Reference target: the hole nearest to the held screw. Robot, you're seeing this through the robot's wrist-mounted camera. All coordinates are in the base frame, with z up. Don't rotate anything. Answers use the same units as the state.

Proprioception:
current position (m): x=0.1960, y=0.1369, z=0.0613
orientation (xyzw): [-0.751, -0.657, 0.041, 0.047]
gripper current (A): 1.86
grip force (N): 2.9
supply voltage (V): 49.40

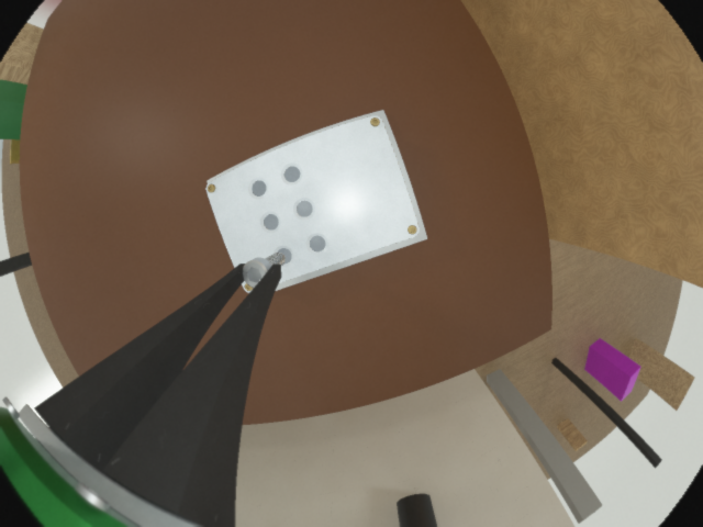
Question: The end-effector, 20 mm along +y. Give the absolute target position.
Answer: x=0.1960, y=0.1569, z=0.0613
